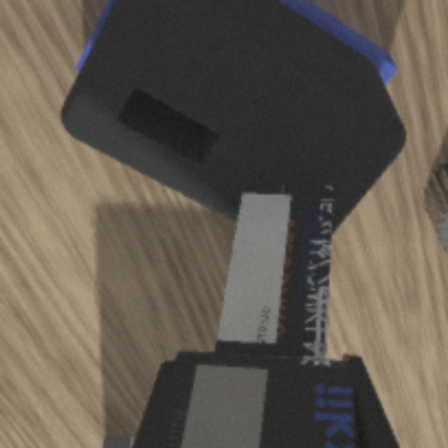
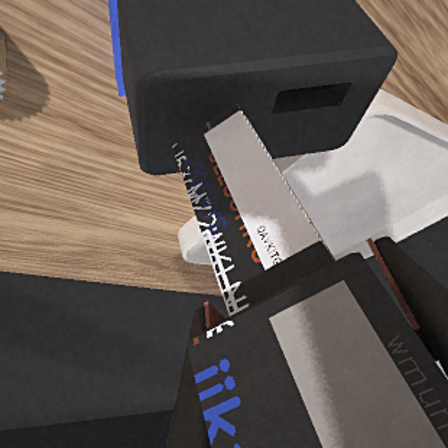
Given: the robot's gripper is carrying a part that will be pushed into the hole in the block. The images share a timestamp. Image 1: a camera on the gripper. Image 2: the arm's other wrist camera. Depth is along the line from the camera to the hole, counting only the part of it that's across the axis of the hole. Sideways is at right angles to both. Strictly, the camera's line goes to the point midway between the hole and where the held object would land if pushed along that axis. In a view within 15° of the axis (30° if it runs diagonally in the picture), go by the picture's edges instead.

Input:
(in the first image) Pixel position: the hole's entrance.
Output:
(169, 127)

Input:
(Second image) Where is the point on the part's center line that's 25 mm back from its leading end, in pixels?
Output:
(243, 203)

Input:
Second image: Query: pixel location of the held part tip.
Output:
(210, 134)

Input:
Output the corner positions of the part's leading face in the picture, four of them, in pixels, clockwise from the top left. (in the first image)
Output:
(243, 184), (333, 187), (331, 212), (245, 208)

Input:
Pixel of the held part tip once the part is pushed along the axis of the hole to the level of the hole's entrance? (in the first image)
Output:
(286, 185)

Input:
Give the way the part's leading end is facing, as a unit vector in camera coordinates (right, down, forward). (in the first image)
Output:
[0.11, -0.71, 0.69]

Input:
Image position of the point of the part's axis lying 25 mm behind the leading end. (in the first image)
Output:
(279, 281)

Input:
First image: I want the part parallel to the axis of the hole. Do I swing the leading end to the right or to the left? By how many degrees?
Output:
Left, 6 degrees

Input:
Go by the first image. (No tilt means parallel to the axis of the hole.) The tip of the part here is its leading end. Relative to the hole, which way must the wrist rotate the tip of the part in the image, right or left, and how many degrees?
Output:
Left, 6 degrees

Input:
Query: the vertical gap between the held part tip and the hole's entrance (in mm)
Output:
6.0 mm

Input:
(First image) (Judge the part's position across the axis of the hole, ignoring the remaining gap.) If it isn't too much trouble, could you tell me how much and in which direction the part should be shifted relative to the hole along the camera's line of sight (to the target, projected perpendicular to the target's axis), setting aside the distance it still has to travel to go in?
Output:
13.1 mm toward the camera

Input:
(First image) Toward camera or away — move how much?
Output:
13.1 mm toward the camera.

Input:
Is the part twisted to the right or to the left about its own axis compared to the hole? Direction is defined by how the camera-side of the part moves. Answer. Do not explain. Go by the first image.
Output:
Left

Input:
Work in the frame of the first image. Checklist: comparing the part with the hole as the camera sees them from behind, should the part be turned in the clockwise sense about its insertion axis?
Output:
Yes

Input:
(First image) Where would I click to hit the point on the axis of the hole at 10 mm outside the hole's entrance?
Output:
(165, 148)

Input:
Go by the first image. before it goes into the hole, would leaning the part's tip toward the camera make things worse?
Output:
yes

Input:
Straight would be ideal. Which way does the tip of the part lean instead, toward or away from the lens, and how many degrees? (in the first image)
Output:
Toward the lens, 11°

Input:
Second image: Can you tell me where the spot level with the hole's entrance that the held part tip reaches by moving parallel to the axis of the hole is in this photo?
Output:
(204, 117)

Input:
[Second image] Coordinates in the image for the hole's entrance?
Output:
(311, 99)

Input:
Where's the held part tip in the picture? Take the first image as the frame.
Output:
(288, 198)

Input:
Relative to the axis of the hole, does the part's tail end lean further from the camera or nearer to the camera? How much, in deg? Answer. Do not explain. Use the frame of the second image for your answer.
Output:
Nearer, 12 degrees

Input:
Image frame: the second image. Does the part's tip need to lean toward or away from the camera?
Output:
It needs to lean toward the camera.
